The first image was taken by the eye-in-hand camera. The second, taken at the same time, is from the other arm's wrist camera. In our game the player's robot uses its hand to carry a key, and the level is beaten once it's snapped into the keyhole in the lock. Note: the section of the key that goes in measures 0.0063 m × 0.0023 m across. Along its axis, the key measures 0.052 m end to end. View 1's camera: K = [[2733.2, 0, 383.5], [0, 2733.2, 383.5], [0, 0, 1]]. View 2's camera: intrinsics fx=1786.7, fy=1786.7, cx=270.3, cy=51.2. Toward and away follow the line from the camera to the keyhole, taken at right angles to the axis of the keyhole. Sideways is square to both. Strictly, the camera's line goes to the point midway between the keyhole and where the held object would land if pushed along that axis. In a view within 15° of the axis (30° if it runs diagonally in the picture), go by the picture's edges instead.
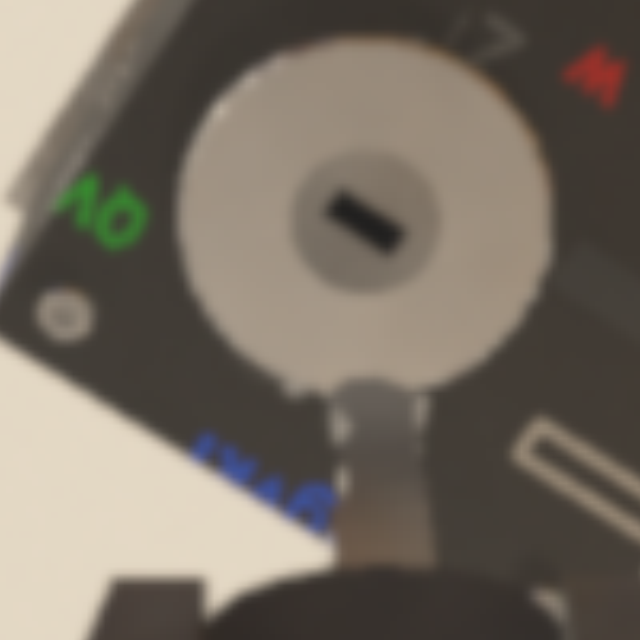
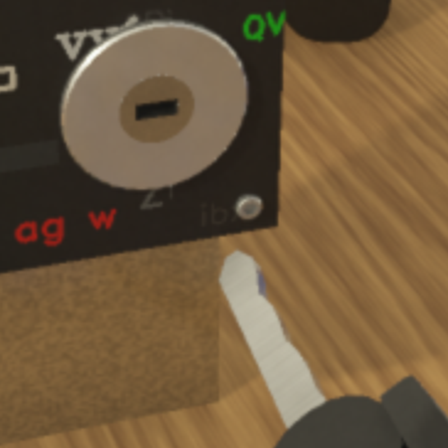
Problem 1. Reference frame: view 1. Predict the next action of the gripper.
Roll the key 34° clockwise, as seen from its back end. Then push it straight in.
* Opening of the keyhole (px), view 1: (365, 222)
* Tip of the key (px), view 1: (364, 392)
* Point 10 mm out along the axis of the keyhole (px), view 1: (365, 258)
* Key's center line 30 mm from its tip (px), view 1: (376, 566)
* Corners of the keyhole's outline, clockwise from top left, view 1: (340, 185), (410, 230), (390, 259), (320, 214)
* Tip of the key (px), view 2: (235, 259)
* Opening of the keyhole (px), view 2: (156, 109)
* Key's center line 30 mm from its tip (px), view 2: (303, 400)
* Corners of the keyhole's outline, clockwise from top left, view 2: (135, 104), (177, 98), (177, 114), (135, 120)
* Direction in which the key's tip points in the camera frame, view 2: [-0.30, -0.49, 0.82]
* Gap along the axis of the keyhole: 41 mm
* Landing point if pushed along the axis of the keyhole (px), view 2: (157, 110)
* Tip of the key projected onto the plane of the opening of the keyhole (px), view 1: (365, 219)
